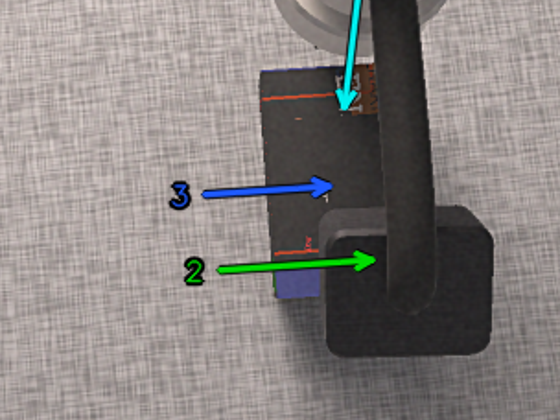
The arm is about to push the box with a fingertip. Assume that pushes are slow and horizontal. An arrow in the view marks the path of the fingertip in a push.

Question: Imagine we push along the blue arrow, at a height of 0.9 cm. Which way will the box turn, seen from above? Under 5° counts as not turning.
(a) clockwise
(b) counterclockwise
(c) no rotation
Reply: c
